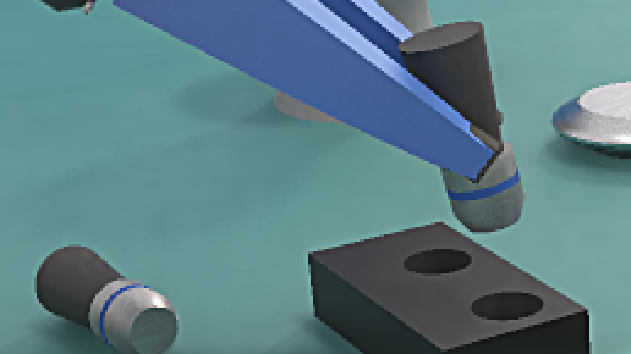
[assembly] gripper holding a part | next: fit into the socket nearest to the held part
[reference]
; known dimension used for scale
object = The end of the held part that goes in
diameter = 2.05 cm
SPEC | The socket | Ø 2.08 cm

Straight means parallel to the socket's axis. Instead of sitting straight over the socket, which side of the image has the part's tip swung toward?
Right
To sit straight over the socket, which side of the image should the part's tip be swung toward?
Left
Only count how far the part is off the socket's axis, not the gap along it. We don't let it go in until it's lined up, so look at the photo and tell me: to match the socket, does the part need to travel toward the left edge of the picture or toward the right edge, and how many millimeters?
Toward the right edge, 1.9 mm
